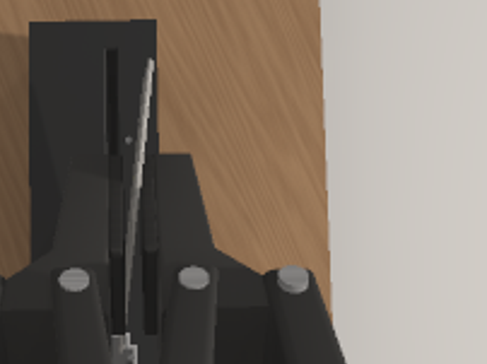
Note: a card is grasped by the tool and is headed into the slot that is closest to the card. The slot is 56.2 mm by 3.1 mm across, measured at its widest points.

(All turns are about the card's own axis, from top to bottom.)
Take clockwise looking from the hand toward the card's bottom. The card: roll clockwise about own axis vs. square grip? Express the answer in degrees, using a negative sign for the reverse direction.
7
